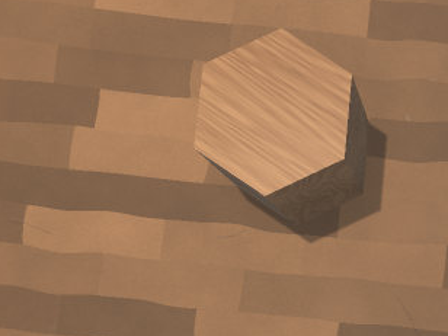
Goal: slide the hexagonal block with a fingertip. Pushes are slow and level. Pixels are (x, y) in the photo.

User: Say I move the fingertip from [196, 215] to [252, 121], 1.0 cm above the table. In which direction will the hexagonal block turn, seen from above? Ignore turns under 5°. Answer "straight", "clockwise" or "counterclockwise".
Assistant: clockwise
